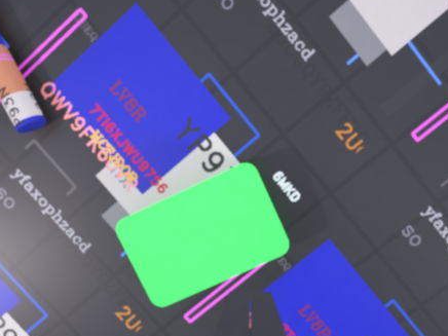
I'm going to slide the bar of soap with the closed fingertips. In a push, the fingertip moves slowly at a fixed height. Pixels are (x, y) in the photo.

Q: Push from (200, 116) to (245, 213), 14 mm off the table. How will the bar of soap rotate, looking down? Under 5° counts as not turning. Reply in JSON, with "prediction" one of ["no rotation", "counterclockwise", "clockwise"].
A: {"prediction": "clockwise"}

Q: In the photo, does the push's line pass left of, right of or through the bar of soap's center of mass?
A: Right of it

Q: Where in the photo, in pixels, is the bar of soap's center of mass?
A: (204, 233)
